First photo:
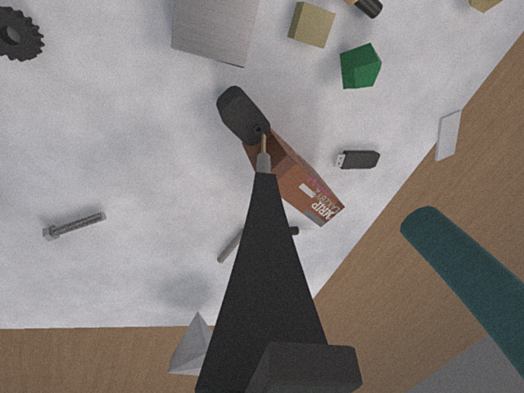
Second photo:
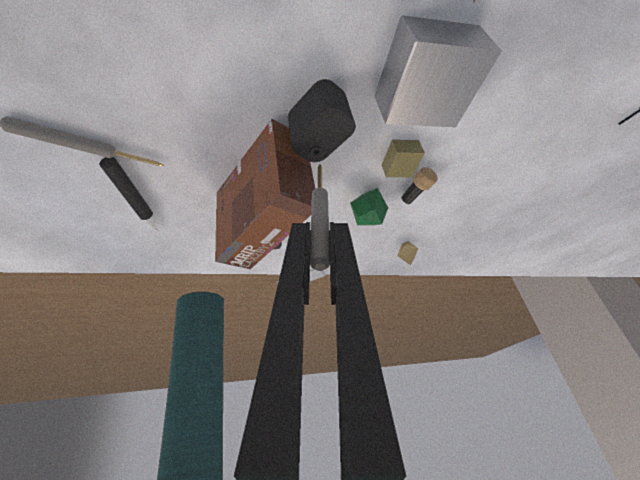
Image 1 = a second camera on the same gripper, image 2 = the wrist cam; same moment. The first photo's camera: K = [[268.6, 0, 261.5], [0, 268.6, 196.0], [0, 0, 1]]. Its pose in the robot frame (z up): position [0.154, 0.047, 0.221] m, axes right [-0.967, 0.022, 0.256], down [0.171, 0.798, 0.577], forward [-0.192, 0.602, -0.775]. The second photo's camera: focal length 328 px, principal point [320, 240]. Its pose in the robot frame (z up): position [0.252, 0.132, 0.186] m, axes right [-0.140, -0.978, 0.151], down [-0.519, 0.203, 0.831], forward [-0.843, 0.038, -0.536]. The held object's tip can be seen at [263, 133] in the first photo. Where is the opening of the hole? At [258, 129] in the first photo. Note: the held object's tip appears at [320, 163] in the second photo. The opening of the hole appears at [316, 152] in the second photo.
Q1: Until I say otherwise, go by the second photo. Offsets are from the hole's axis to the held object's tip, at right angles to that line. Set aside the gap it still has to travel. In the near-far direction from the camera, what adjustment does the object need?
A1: Move it nearer the camera.

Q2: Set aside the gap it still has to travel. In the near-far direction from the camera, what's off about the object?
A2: It's too far from the camera.

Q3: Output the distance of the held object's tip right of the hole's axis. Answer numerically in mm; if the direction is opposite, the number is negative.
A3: +0.9

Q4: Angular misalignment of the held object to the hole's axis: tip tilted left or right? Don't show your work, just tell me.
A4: Right

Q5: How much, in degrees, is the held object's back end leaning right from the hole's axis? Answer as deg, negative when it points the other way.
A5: -6

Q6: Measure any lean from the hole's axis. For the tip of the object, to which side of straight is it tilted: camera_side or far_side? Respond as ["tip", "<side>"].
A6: ["tip", "far_side"]

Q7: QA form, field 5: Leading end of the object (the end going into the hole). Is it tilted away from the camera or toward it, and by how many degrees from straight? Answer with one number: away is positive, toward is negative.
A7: 15°
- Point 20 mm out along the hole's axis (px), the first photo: [265, 140]
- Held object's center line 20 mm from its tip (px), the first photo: [263, 147]
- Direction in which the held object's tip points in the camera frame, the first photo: [0.00, -0.69, 0.73]
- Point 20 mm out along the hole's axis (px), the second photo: [321, 176]
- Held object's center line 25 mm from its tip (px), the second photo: [320, 187]
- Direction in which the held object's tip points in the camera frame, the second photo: [0.00, -0.69, 0.73]
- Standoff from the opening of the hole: 8.5 mm
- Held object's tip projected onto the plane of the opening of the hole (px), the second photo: [317, 154]
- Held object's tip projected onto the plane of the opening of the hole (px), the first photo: [260, 128]
